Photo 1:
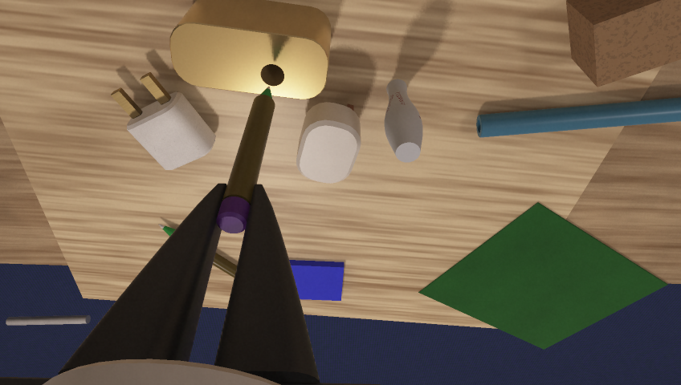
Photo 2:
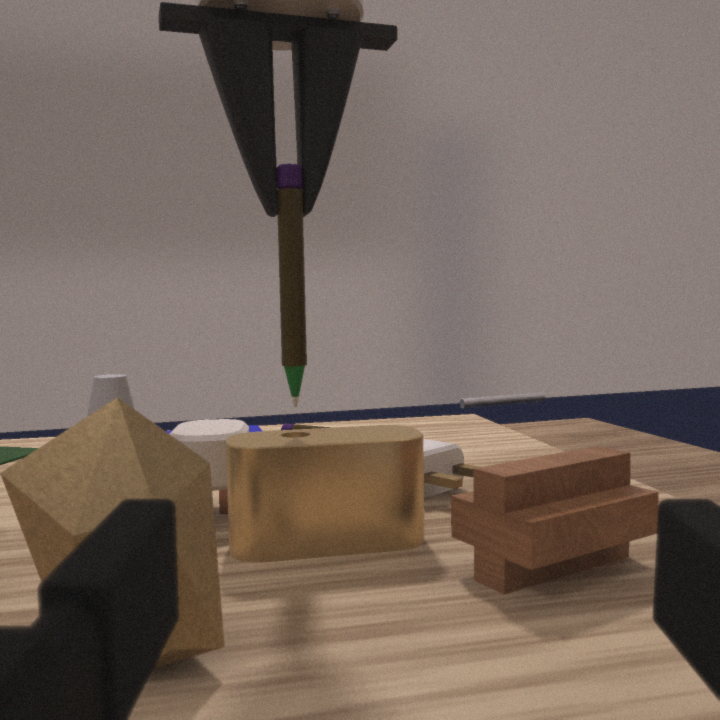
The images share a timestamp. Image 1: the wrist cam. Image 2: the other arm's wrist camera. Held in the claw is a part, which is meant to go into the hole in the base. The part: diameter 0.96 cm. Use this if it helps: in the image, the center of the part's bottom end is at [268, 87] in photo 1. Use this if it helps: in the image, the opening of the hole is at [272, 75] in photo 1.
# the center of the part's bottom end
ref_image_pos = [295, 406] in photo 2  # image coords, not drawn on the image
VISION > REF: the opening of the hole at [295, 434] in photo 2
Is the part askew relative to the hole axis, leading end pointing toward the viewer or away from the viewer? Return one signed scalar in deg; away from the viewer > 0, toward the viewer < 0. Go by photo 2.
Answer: 0
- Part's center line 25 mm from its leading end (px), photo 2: [293, 341]
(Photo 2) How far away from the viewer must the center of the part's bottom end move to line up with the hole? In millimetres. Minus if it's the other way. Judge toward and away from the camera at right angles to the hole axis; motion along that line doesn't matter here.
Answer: -1
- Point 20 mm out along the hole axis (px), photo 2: [294, 382]
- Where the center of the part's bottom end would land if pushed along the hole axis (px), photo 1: [271, 76]
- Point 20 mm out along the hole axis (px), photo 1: [266, 95]
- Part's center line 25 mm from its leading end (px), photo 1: [261, 115]
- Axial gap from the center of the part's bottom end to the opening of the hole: 11 mm
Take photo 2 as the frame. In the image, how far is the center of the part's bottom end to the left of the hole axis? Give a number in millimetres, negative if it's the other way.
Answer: 0
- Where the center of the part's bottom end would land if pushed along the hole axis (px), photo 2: [296, 434]
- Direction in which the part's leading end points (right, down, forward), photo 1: [0.01, -0.66, 0.75]
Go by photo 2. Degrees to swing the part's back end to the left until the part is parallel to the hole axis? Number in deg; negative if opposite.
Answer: 0
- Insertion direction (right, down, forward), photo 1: [0.01, -0.66, 0.75]
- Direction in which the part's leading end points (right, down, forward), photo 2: [0.02, 1.00, 0.09]
